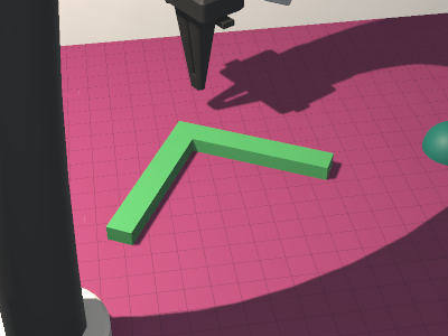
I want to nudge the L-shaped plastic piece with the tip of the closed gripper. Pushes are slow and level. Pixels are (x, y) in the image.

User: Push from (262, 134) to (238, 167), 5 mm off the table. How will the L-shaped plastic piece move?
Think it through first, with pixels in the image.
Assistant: In the image, it goes mostly down.
The center of mass is at (205, 166).
The push's line passes right of the center of mass.
Pushing down, right of the center of mass, turns it clockwise.
Answer: It slides, and turns clockwise by about 15° (seen from above).
